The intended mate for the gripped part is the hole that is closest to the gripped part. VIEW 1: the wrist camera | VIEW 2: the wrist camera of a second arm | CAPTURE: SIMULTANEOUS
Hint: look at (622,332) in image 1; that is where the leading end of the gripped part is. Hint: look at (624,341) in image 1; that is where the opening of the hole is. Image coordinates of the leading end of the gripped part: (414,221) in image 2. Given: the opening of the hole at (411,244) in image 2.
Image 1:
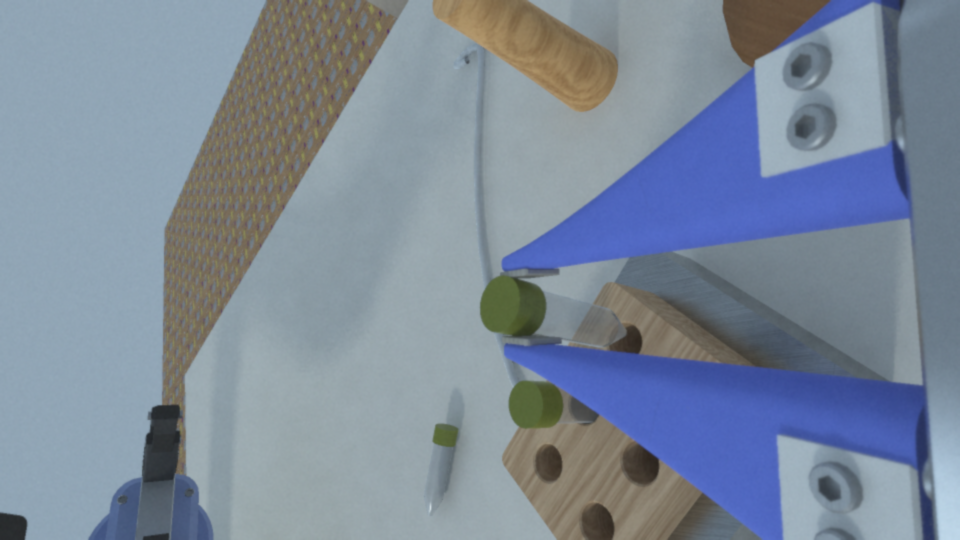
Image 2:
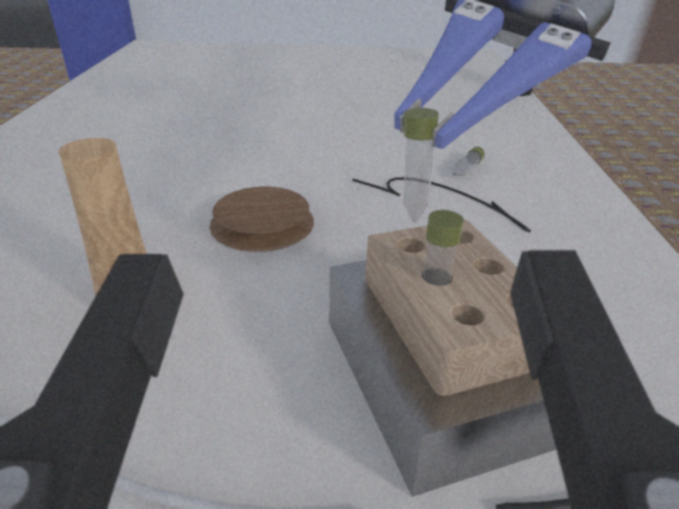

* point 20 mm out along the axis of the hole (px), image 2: (414,213)

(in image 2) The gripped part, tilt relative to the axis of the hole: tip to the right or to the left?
right

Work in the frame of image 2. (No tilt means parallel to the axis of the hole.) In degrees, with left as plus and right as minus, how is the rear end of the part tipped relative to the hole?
+3°
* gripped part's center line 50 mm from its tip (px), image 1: (527,310)
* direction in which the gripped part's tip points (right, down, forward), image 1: [0.74, 0.21, 0.63]
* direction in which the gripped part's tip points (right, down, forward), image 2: [0.03, 0.83, 0.56]
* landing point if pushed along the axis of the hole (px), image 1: (639,335)
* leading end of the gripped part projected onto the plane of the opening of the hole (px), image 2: (412,238)

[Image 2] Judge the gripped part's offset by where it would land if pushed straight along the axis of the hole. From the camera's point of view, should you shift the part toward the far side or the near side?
The near side

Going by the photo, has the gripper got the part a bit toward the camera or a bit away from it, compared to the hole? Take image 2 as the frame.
A bit away from the camera, 7 mm.
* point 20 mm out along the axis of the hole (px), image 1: (592,337)
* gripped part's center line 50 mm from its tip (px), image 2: (420,136)
